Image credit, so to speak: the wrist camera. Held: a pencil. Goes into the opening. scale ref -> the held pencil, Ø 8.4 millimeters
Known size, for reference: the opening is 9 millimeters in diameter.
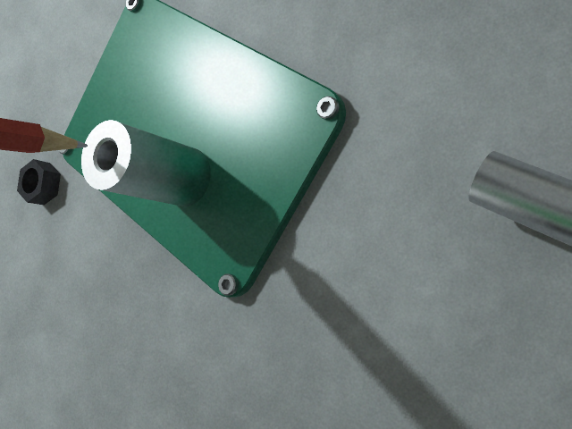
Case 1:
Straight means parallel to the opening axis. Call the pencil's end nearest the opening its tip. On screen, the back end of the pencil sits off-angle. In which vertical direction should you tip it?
Up
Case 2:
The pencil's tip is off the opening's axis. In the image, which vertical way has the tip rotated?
Up
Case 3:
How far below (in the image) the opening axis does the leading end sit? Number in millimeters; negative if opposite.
-1
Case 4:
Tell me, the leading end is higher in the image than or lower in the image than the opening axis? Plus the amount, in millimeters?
Higher, 1 mm
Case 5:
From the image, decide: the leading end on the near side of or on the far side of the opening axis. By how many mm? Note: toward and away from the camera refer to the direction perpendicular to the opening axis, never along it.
Far side, 3 mm
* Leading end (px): [86, 145]
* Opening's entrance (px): [105, 154]
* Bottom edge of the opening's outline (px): [101, 169]
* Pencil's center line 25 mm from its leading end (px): [4, 134]
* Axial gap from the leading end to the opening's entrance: 5 mm
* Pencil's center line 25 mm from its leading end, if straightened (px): [5, 123]
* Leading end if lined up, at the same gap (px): [91, 151]
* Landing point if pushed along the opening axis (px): [100, 149]
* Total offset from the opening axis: 3 mm
